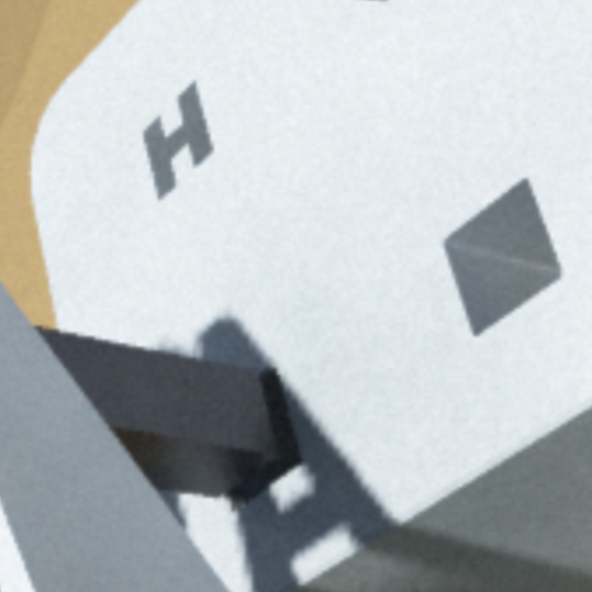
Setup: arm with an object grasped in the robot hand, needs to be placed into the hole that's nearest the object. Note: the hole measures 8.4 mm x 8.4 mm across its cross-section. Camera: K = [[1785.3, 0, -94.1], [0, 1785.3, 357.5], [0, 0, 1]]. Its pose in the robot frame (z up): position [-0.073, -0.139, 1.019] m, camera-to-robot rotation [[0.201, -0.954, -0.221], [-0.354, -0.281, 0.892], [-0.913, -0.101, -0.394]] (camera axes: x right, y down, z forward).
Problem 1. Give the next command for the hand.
It's lined up and straight, so slide it straight in.
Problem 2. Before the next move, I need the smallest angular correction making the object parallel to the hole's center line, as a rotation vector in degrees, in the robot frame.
[0, 0, 0]
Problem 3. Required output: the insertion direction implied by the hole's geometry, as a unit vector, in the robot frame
[-0.09, 0.08, -0.99]
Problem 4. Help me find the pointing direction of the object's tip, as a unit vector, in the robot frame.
[-0.09, 0.08, -0.99]
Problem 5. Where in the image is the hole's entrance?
(251, 439)
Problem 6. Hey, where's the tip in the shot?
(239, 435)
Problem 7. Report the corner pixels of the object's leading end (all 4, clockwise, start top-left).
(200, 416), (259, 370), (281, 455), (219, 499)
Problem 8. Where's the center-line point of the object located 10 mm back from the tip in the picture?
(135, 416)
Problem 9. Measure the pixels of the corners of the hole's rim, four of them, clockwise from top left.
(207, 417), (274, 365), (300, 462), (229, 511)
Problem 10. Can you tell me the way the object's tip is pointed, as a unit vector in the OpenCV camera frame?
[0.86, 0.16, 0.49]
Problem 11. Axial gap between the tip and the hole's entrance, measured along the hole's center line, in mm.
1 mm
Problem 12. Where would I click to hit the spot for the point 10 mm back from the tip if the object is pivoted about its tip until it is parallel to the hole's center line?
(135, 416)
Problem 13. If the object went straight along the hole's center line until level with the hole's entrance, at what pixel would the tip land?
(251, 437)
